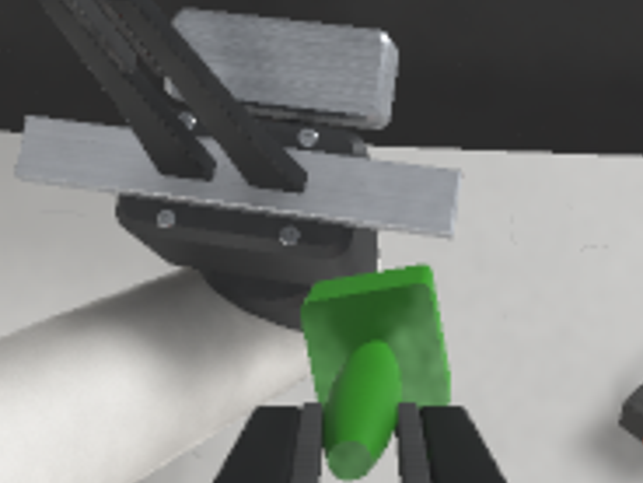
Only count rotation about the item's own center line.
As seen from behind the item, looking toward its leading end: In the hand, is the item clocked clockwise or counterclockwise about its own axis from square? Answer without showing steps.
Counterclockwise
